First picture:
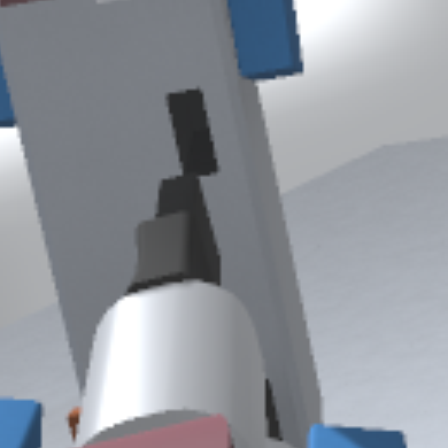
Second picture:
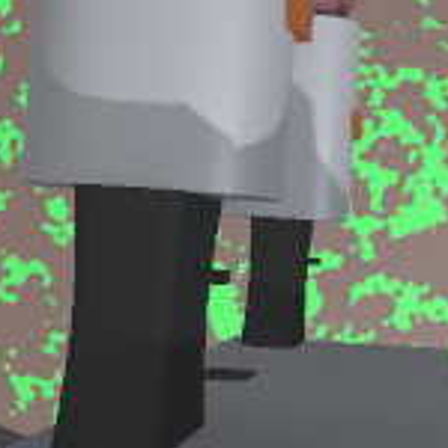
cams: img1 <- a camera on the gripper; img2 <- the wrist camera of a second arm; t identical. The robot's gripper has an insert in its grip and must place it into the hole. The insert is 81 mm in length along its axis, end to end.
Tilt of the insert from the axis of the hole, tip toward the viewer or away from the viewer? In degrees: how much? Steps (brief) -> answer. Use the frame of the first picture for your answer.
If it were straight, the insert would be seen about 22° from end-on
It's seen about 23° from end-on
Its rear end leans 23 - 22 = 1° away from the viewer, so its tip points toward the viewer
Answer: 1° toward
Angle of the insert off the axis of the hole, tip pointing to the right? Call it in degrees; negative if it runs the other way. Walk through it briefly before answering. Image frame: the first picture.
Tip at (190, 219)
30 mm back along its center line: (181, 346)
If it were straight, that would be at (168, 339)
The difference has a component of 13.8 px to the right
At about 10.83 px/mm, that's 13.8 / 10.83 = 1.3 mm
Its rear end leans asin(1.3 / 30) = 2° that way, so its tip points to the left
Answer: -2
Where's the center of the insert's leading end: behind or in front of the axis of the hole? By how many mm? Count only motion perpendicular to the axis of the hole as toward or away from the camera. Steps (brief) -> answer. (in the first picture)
The first picture: tip at (190, 219), hole at (192, 133)
The second picture: tip at (238, 94), hole at (227, 374)
Let g be the gap along the axis, d the offset away from the first picture's camera, and s the offset to the right in the first picture
s ≈ 1.8 mm
In the first picture it looks 9.2 mm out along the axis: 0.33 g + 0.95 d - 0.01 s = 9.2
In the second picture it looks 24.6 mm out along the axis: 1.0 g + 0.08 d + 0.05 s = 24.6
Solving: g = 24.4 mm, d = 1.2 mm
Answer: 1.2 mm behind
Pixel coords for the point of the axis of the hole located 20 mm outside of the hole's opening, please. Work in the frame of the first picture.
(180, 191)
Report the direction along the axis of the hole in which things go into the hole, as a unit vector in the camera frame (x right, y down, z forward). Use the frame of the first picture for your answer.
[-0.02, -0.20, 0.98]
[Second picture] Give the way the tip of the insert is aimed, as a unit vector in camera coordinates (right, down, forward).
[-0.03, 0.99, -0.14]
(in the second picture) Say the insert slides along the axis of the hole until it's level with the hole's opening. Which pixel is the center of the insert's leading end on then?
(216, 371)
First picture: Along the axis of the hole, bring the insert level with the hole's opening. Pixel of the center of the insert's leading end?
(204, 146)
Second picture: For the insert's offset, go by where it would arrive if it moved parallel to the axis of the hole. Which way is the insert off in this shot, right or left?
It's off to the left.
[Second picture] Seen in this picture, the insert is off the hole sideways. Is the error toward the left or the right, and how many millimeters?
Toward the left, 0.9 mm
